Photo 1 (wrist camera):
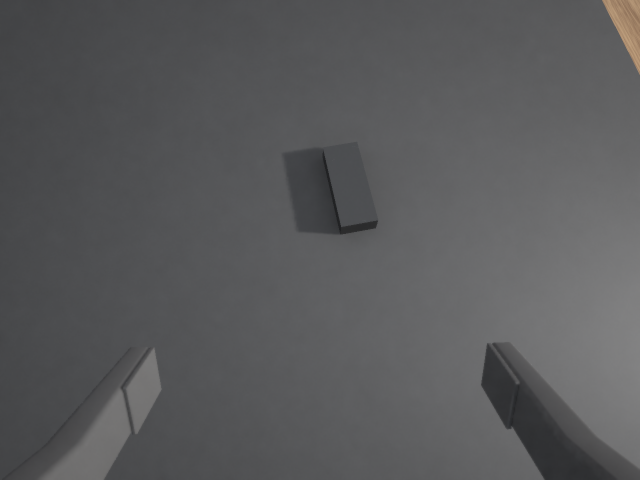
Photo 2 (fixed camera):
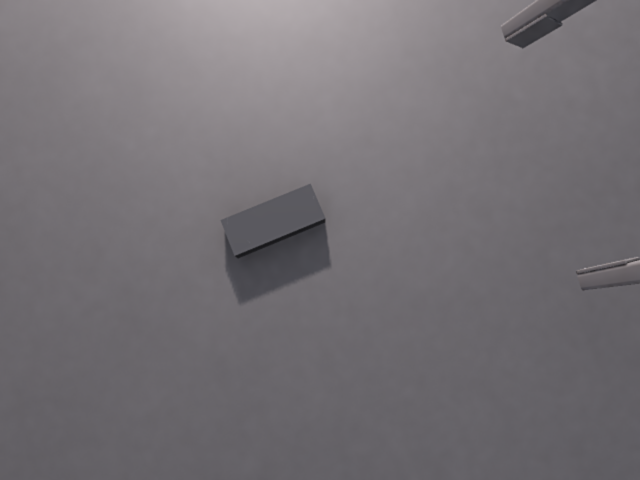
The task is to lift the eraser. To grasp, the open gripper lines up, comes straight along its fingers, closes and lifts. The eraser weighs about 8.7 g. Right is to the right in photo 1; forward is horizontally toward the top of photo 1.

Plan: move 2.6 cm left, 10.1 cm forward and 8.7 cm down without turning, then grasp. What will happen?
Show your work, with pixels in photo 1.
Open fingertips: (197, 184) and (347, 183)
Their height above the table: 1.0 cm
Way in: a finger hits the eraser at (352, 196).
Answer: A finger hits the eraser on the way in.
